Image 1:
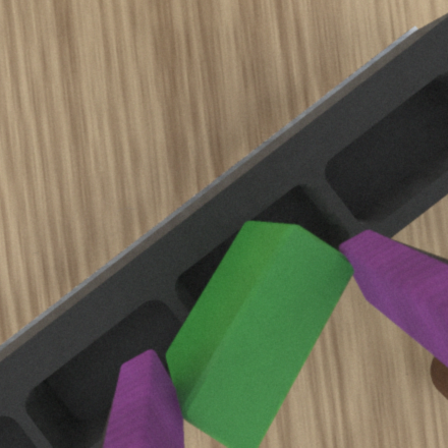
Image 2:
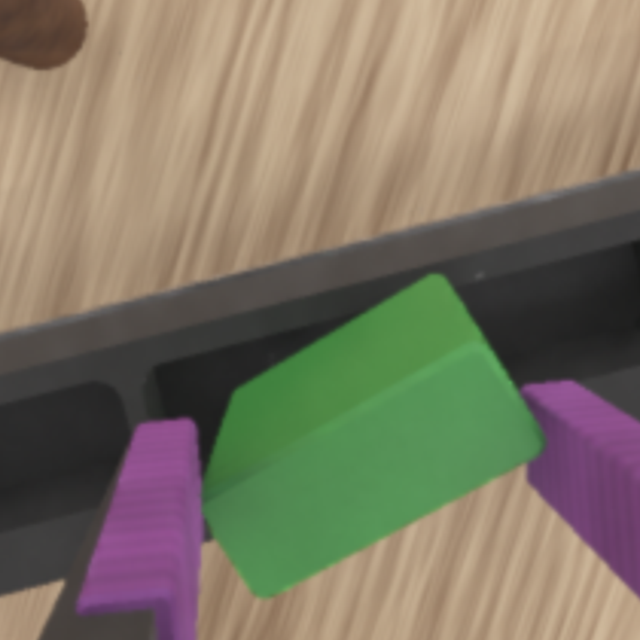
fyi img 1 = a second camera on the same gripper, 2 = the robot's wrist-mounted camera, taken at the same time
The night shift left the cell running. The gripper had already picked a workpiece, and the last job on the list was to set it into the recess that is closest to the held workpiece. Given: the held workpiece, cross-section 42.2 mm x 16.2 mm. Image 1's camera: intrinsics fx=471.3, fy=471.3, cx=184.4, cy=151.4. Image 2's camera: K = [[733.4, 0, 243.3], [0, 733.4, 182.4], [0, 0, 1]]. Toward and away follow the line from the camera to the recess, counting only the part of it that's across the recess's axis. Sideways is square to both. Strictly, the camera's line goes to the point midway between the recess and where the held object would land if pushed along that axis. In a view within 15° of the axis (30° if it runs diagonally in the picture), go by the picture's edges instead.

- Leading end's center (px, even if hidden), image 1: (231, 302)
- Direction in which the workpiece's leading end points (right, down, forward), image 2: [0.12, -0.12, 0.99]

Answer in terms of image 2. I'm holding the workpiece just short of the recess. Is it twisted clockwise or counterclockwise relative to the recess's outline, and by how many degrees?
Counterclockwise, 19 degrees.

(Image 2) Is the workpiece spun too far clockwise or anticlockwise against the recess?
anticlockwise

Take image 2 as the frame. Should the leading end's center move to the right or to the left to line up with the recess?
Left

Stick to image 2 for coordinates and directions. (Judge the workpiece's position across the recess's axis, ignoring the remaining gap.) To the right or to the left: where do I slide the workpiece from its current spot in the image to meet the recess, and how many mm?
To the left, 13 mm
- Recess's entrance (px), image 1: (262, 262)
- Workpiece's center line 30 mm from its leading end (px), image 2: (363, 456)

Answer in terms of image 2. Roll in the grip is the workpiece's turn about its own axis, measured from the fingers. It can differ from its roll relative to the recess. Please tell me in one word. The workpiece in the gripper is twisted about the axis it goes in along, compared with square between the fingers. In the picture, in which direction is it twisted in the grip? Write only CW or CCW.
CCW

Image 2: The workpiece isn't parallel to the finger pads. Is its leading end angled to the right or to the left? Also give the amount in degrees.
Right, 9 degrees

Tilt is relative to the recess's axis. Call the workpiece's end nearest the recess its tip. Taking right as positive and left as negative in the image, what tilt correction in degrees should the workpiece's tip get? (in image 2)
-10°
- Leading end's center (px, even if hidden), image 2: (356, 371)
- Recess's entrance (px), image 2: (284, 395)
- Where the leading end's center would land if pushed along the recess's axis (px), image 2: (352, 364)
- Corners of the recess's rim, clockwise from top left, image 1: (167, 284), (307, 176), (356, 241), (217, 349)
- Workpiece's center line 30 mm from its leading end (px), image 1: (264, 330)
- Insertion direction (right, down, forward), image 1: [0.00, 0.01, 1.00]
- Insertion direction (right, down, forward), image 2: [-0.04, -0.07, 1.00]
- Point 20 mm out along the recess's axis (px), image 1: (276, 281)
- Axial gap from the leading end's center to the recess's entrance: 4 mm
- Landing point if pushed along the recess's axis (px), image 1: (230, 298)

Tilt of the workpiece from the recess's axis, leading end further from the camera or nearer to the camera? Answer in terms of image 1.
Further

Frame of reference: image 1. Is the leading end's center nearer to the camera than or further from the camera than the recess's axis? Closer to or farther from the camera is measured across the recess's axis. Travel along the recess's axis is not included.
Further
